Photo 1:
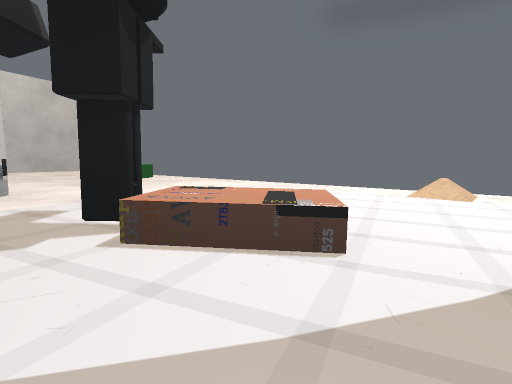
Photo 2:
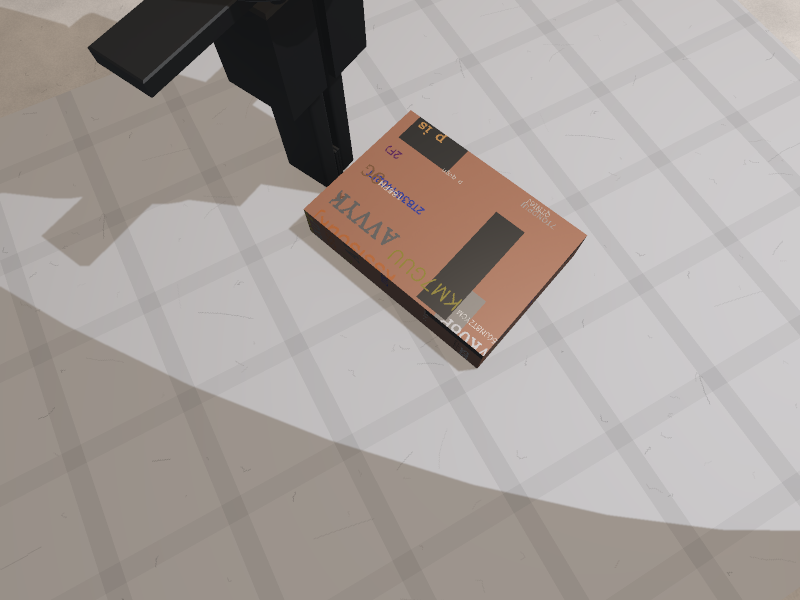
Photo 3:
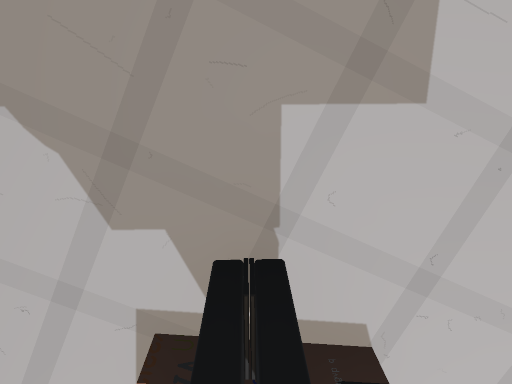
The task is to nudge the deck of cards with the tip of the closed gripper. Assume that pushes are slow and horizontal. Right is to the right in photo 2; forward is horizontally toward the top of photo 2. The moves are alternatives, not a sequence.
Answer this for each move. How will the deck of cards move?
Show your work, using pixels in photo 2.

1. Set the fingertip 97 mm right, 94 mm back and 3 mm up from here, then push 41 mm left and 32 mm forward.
Center of mass: (442, 233)
Path: (551, 355) to (446, 283)
Looking along the push, its line passes 17 mm left of the center of mass.
Pushing on the left turns it clockwise.
Answer: It slides, and turns clockwise by about 10° (seen from above).

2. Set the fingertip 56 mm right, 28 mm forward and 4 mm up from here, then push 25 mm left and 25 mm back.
Center of mass: (442, 233)
Path: (440, 108) to (386, 152)
Looking along the push, its line passes 47 mm right of the center of mass.
Pushing on the right turns it counterclockwise.
Answer: It slides, and turns counterclockwise by about 20° (seen from above).

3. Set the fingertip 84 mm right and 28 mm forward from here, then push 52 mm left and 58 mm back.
Center of mass: (442, 233)
Path: (498, 113) to (391, 219)
Looking along the push, its line passes 23 mm right of the center of mass.
Pushing on the right turns it counterclockwise.
Answer: It slides, and turns counterclockwise by about 35° (seen from above).
